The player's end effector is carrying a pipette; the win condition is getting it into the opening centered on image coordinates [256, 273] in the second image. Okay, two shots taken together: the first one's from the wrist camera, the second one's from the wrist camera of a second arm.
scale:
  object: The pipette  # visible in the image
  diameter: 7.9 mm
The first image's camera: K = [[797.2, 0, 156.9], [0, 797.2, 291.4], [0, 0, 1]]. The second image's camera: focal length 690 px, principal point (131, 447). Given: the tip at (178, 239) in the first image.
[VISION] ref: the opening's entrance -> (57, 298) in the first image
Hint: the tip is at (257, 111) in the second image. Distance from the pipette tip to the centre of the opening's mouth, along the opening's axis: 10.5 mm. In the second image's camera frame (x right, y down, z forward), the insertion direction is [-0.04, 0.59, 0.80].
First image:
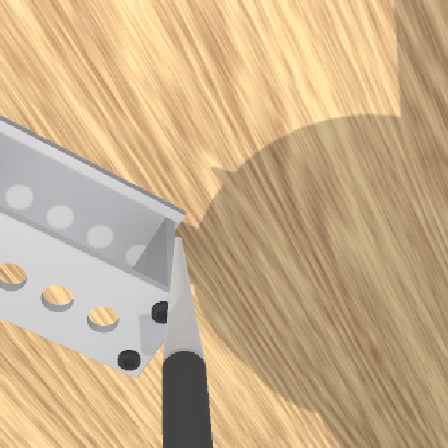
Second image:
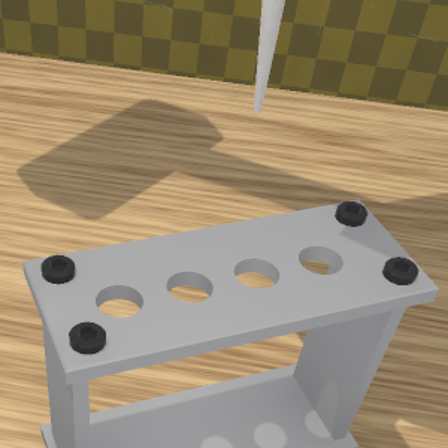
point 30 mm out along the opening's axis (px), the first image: (44, 371)
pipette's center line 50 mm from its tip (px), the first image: (183, 365)
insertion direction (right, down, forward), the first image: [0.00, -0.55, 0.83]
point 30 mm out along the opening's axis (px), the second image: (292, 117)
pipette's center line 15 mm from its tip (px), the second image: (268, 33)
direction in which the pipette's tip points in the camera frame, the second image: [0.00, 0.61, 0.79]
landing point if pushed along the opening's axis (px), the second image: (248, 157)
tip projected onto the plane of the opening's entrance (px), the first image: (177, 218)
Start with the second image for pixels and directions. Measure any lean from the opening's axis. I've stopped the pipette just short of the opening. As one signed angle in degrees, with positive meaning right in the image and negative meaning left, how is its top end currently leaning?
-2.2°
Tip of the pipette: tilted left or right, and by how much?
Right by 2.2°
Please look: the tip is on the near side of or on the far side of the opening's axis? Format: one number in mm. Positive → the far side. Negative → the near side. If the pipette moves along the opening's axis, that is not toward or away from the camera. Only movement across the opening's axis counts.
39
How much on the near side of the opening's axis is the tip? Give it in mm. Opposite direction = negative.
-39
